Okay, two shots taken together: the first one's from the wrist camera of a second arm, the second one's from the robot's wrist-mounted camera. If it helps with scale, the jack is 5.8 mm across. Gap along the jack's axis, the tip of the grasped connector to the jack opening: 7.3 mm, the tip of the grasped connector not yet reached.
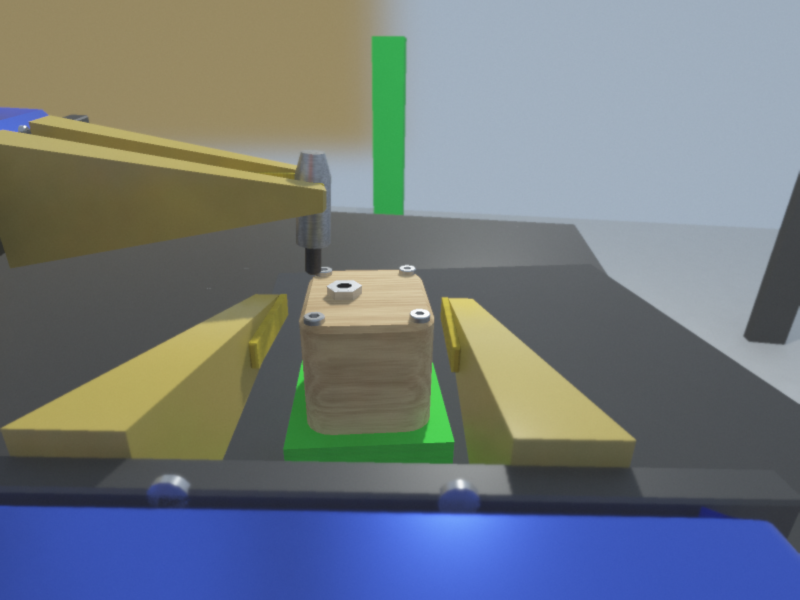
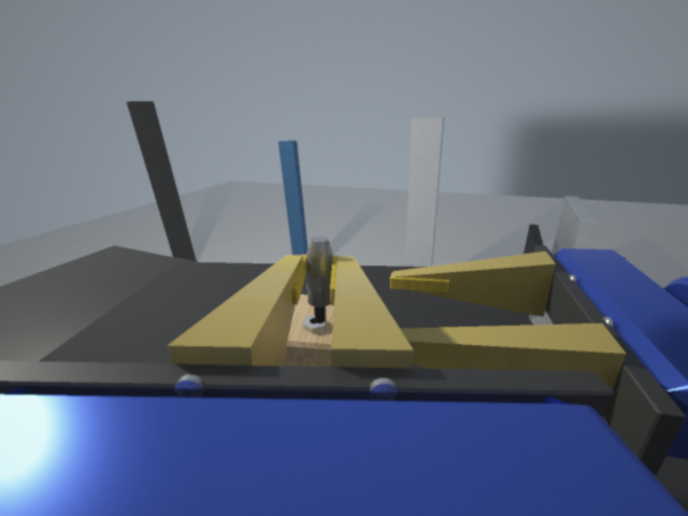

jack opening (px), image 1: (344, 285)
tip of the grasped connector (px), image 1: (313, 272)
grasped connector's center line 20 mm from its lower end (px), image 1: (313, 216)
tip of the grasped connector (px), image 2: (320, 321)
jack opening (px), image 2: (315, 320)
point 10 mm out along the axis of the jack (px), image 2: (313, 304)
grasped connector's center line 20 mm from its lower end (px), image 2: (319, 283)
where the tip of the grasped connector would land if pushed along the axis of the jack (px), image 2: (321, 334)
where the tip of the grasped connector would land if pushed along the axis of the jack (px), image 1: (314, 292)
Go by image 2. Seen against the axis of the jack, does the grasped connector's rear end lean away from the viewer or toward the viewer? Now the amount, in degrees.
away, 2.4°
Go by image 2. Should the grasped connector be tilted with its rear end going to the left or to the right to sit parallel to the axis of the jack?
left
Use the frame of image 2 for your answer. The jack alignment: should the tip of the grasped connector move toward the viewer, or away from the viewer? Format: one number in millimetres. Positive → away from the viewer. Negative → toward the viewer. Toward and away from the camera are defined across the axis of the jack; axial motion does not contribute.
11.5
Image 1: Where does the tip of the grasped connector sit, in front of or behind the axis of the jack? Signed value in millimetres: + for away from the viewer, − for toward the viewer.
-5.1
